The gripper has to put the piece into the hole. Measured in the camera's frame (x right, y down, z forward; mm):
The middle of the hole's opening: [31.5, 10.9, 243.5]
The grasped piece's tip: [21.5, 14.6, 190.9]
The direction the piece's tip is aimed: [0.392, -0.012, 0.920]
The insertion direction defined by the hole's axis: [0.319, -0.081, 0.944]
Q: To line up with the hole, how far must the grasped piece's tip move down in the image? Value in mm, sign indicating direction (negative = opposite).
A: 0.8

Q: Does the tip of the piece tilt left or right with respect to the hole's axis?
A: Right

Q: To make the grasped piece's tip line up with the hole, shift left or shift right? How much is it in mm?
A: 7.3 mm left

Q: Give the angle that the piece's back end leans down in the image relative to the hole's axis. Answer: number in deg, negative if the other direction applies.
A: -4
